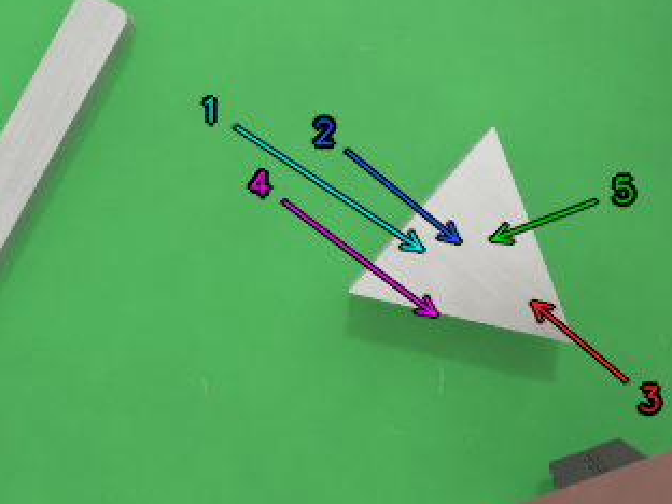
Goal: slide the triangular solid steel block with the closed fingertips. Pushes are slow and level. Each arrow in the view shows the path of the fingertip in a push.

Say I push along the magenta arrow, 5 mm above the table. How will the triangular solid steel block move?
It slides, and turns counterclockwise by about 60° (seen from above).

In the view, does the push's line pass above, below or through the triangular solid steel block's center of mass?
Below it

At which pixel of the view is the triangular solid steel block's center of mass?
(468, 251)

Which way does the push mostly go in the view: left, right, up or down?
right

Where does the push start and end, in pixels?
From (284, 202) to (435, 314)
